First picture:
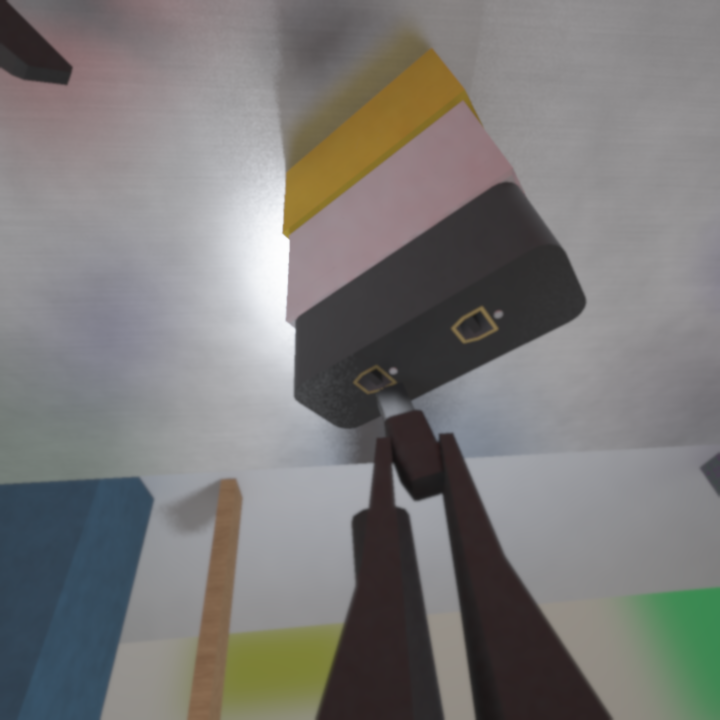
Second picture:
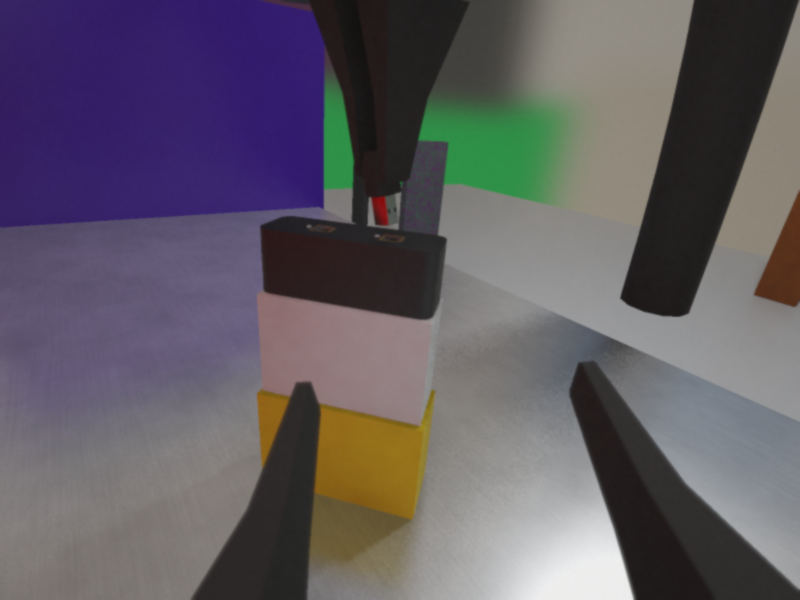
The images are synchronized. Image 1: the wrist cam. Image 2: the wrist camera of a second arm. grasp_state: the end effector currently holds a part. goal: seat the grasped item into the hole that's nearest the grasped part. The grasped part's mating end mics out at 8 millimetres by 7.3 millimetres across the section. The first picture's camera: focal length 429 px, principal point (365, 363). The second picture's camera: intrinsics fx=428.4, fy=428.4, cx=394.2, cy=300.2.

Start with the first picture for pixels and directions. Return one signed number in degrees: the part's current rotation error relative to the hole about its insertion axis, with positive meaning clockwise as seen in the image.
31.6
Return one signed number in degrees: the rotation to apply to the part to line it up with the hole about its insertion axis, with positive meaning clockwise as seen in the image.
-31.6
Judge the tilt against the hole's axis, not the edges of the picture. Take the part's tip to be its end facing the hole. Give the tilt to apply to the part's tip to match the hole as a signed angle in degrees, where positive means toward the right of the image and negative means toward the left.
+10.0°
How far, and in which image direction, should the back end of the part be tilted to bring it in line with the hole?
10.0° to the left
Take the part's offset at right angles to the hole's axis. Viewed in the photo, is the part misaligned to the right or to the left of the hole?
Right
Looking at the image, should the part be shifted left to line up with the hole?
Yes
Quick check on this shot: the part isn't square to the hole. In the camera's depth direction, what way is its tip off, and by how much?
Away from the camera, 5.8°
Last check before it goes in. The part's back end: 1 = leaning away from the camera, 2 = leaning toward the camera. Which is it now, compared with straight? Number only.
2
